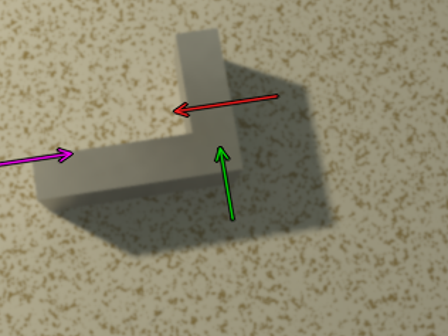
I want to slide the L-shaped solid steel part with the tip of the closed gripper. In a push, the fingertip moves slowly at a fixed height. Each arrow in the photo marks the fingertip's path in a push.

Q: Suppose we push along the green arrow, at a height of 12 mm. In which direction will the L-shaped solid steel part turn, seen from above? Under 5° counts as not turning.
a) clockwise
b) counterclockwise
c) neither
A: b
